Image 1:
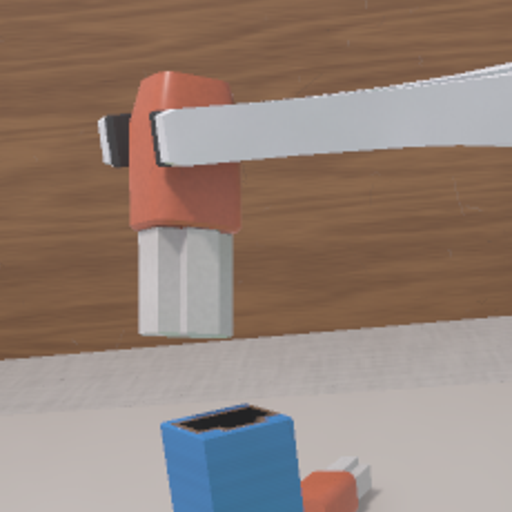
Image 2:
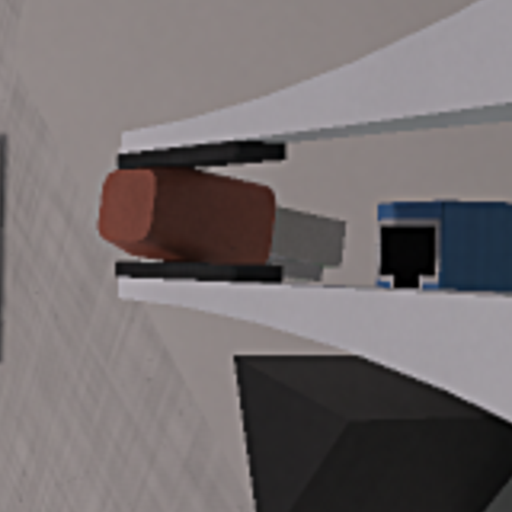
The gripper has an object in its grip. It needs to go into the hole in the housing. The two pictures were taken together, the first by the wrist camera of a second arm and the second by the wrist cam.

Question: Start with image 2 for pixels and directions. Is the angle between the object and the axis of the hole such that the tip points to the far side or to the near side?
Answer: Far side

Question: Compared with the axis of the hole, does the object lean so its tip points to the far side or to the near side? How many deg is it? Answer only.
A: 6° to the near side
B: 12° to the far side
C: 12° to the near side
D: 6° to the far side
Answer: B

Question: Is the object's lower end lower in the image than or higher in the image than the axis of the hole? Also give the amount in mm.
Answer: 1 mm higher

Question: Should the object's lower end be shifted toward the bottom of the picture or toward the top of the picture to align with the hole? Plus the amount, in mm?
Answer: 1 mm down

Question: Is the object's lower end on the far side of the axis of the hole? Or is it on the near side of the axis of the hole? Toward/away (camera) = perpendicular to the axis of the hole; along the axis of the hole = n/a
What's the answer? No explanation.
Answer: Far side

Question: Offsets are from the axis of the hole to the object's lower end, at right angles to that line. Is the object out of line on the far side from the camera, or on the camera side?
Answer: On the far side from the camera, 4 mm.

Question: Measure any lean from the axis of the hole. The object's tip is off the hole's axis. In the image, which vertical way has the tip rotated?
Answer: Down

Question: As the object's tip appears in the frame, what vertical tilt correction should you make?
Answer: Tip tilted up
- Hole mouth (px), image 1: x=225, y=419
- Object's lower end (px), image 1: x=186, y=336
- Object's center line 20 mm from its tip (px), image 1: x=185, y=196
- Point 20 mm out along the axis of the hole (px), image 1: x=207, y=285
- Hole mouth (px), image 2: x=407, y=250
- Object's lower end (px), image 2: x=314, y=244
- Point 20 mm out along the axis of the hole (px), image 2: x=290, y=248
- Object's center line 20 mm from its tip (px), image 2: x=213, y=223
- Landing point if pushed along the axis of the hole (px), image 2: x=389, y=245
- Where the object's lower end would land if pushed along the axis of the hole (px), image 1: x=198, y=424
